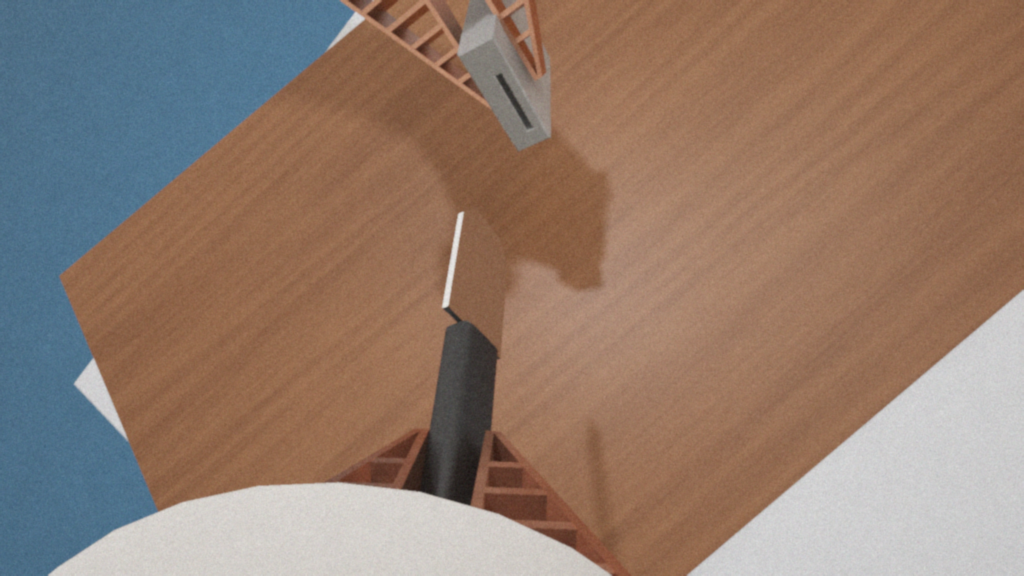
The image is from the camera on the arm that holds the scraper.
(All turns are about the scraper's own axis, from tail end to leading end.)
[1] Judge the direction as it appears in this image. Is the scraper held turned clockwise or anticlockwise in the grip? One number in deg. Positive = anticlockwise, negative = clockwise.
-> 29.7

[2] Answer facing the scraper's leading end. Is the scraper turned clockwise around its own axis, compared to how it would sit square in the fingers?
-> yes

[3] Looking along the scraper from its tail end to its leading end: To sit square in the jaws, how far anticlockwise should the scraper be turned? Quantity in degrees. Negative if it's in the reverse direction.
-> -29.7

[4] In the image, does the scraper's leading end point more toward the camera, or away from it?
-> away
